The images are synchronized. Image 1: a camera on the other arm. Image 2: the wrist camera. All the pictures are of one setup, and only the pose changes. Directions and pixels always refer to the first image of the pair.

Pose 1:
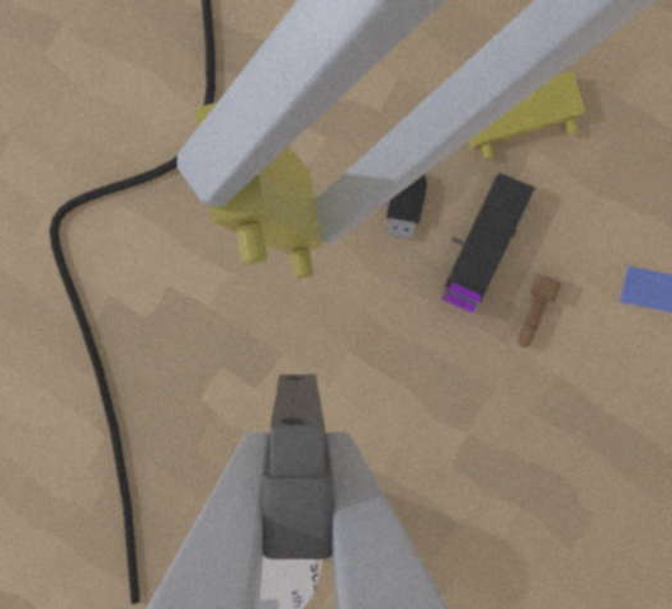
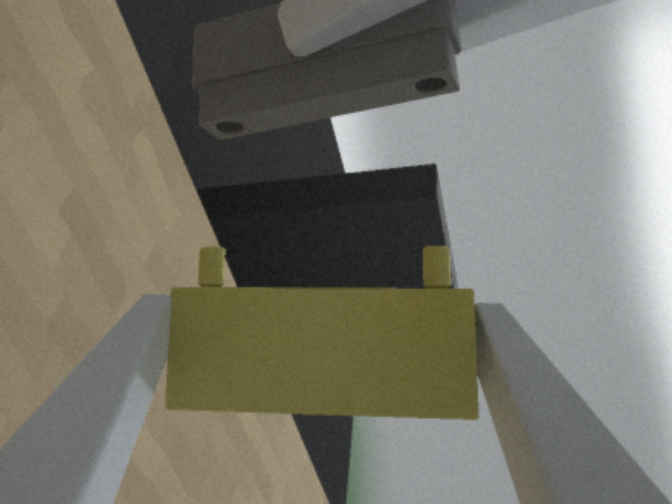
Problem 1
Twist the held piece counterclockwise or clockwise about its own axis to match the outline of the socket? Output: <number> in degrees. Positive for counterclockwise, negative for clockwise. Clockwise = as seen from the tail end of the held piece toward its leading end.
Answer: +13
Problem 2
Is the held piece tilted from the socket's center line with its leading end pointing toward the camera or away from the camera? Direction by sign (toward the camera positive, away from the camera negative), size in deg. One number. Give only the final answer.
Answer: +7
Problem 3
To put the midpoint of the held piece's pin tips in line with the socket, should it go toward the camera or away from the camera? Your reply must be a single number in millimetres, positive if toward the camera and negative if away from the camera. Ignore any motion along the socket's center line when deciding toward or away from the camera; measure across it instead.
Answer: +3
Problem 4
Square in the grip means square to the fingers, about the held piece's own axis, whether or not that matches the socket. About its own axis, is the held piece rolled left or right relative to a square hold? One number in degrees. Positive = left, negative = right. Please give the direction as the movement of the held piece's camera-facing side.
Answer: -8
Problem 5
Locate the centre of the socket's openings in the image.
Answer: (297, 395)
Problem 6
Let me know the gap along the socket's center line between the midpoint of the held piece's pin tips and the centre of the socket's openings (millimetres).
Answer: 28 mm

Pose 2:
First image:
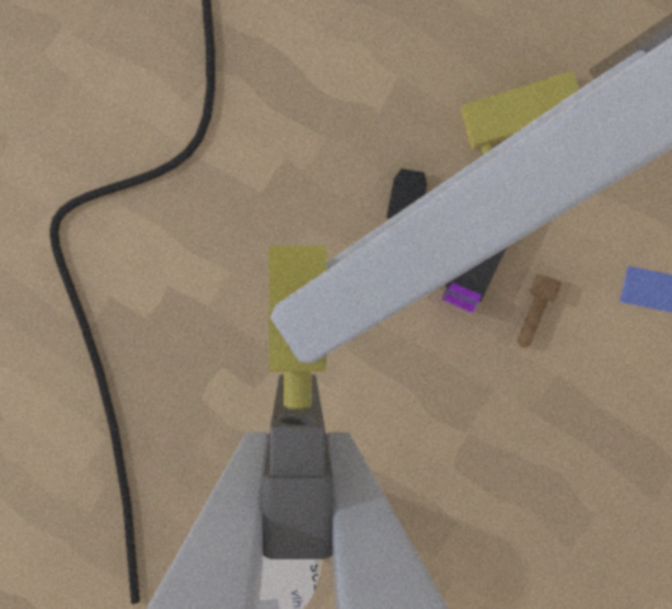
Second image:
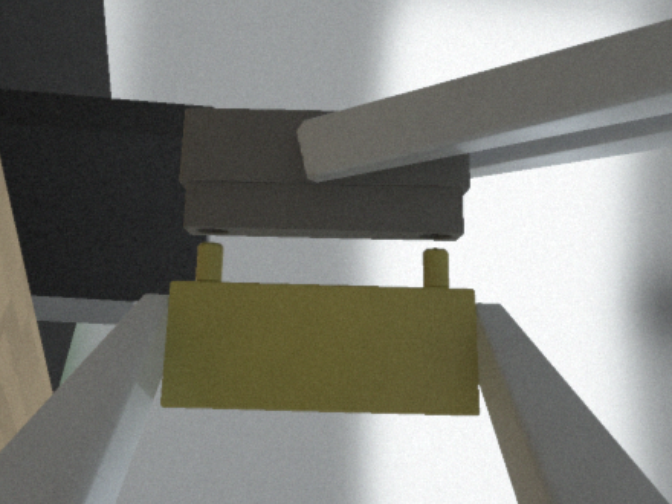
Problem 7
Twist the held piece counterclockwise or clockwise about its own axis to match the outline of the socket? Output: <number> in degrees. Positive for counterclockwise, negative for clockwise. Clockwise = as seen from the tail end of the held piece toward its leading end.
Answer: 0
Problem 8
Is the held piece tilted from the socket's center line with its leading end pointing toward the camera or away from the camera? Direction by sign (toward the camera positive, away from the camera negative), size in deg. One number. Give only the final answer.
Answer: 0
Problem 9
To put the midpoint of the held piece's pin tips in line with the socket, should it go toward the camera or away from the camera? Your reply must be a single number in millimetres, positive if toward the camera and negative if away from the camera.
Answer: 0
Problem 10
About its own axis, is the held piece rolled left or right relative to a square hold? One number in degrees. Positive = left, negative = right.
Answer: 0
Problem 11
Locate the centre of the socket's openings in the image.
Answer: (297, 395)
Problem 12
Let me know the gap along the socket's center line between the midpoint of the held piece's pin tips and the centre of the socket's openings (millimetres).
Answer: 2 mm
